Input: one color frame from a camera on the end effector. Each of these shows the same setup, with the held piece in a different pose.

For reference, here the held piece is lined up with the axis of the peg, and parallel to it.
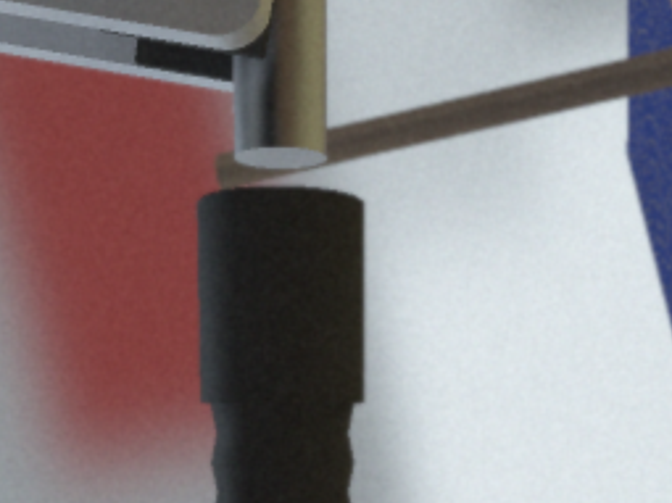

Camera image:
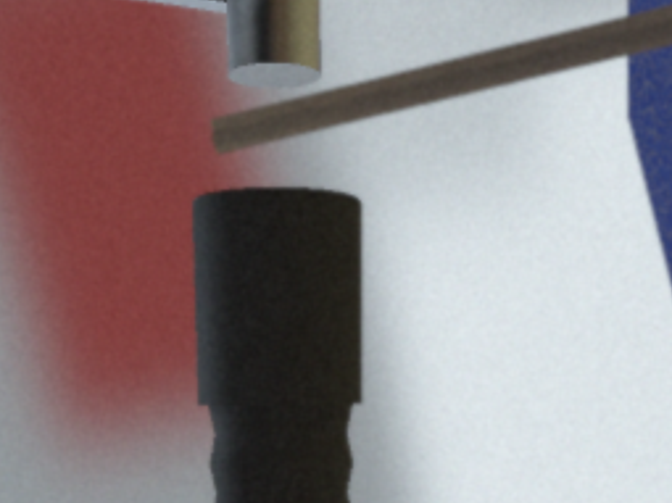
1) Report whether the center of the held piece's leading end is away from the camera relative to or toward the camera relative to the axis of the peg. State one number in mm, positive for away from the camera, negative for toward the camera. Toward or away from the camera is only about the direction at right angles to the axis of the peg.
-2
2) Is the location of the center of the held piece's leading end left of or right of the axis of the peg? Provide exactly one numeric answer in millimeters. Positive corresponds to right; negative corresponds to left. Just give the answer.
0

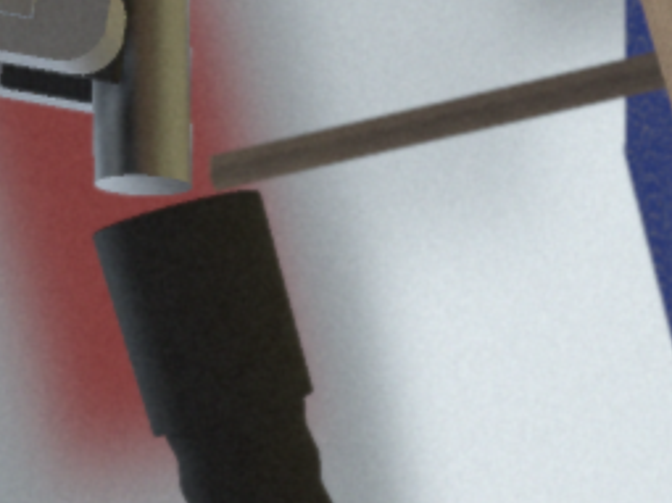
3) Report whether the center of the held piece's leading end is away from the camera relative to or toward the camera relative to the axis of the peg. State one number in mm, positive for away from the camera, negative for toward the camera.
0
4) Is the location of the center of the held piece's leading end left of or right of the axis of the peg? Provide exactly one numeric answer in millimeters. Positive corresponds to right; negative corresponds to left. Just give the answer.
4

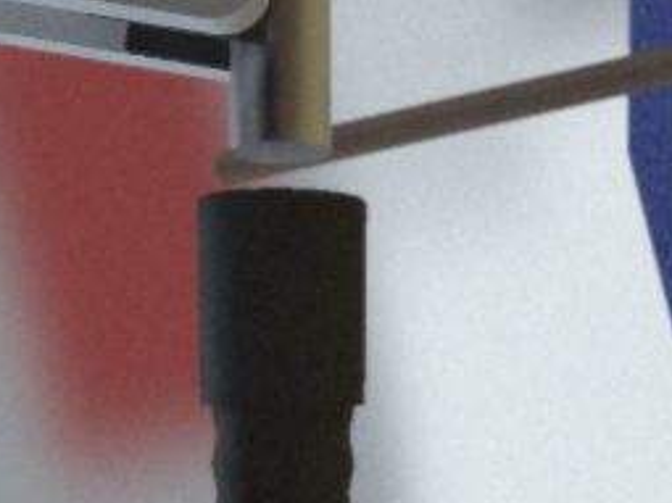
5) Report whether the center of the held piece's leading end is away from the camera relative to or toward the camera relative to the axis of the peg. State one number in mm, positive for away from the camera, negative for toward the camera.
8
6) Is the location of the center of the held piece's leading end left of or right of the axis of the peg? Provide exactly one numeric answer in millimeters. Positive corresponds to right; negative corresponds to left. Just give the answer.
0

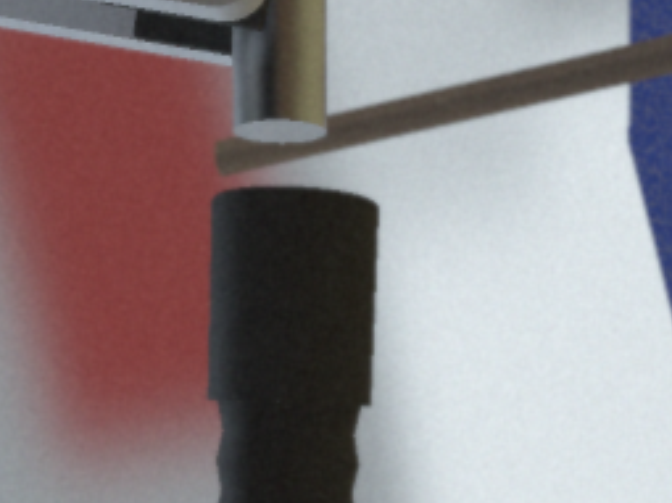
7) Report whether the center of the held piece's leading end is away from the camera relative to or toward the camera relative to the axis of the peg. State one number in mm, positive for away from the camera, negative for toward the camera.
0
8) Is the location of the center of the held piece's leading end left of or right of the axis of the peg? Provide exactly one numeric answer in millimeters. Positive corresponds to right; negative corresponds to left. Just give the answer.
2

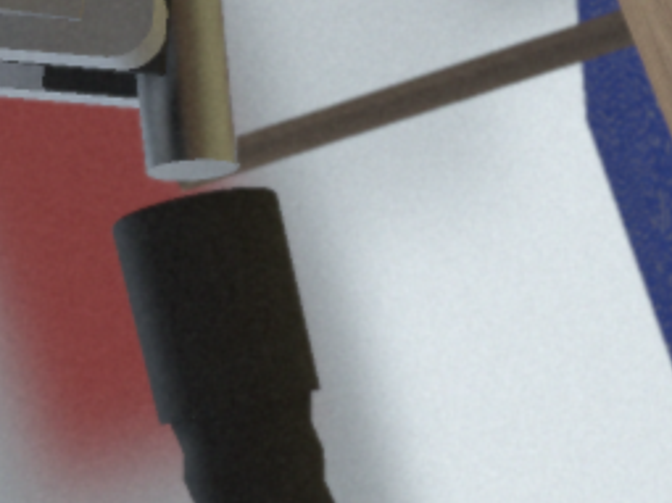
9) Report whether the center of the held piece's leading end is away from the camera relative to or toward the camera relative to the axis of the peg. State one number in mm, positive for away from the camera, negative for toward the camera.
-3
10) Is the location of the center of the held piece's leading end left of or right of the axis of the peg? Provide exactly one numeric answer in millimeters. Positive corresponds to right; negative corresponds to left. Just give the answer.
0

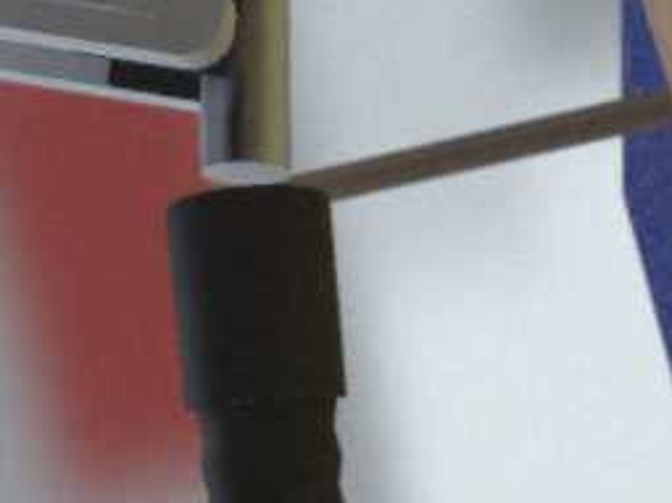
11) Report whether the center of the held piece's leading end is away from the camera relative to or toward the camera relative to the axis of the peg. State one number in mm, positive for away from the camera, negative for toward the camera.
-3
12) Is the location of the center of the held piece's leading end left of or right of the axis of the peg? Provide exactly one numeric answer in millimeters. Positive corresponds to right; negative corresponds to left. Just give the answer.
0
